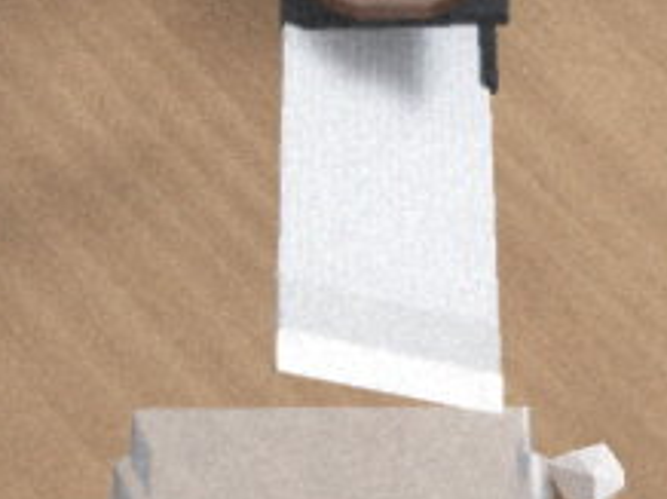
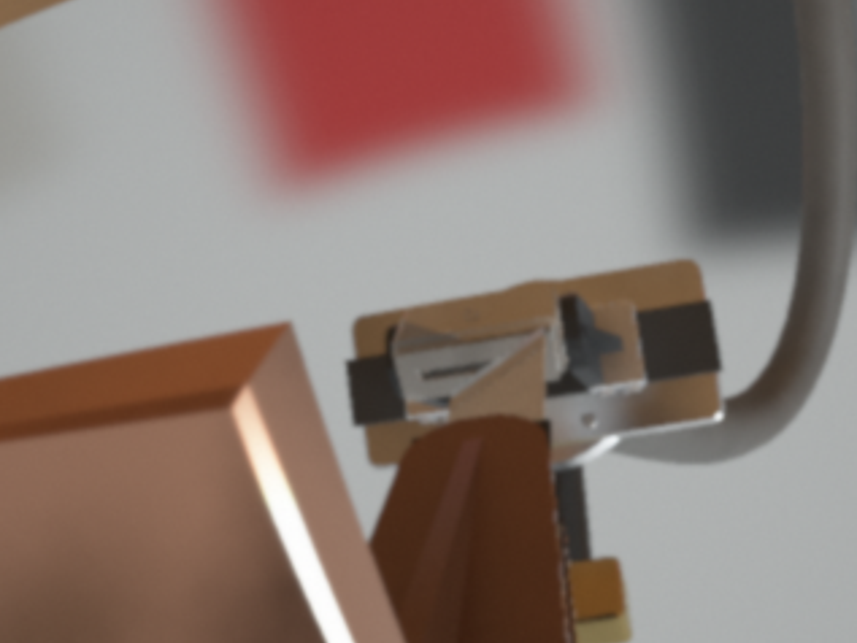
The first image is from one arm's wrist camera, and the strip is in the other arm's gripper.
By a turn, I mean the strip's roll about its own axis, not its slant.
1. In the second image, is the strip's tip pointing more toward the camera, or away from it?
Away
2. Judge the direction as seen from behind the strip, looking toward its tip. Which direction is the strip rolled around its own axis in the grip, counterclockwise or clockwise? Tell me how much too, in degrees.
Counterclockwise, 28°
